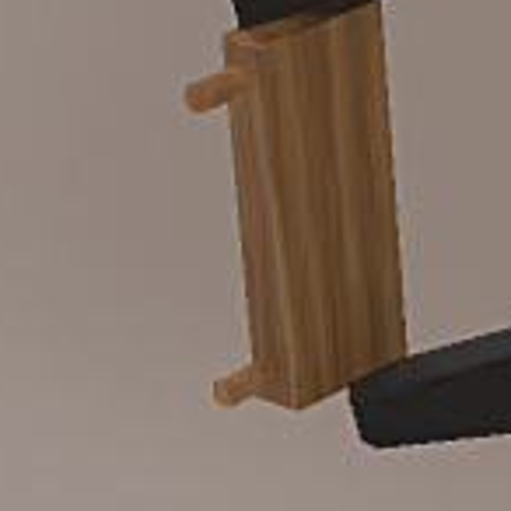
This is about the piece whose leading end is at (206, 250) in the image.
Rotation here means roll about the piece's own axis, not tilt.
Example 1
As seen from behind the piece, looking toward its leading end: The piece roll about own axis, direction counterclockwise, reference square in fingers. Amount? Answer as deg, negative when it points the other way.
16
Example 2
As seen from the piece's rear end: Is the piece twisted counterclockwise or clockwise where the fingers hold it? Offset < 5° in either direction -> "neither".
Counterclockwise
